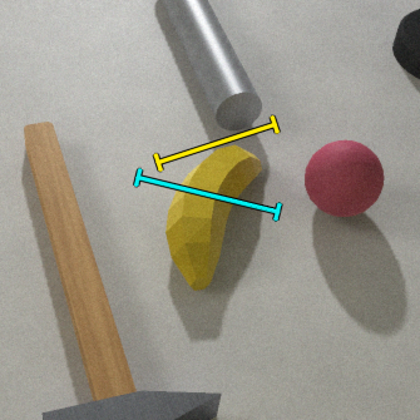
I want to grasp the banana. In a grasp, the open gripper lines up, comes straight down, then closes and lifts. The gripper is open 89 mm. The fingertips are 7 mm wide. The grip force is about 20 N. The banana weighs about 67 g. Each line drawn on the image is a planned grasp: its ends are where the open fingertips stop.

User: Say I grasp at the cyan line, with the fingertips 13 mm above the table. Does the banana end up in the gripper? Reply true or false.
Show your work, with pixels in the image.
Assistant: Open fingertips: [138, 177] and [277, 211]
Way in: clear.
The fingers overlap it by 18 mm from their tips.
Width at the pads: 35 mm
Once gripped, the pads press on it about 10° from head-on.
Weight: about 67 g
Center of mass: [209, 202], 8 mm horizontally from the middle of where it's gripped
The pads can hold that.
Answer: true
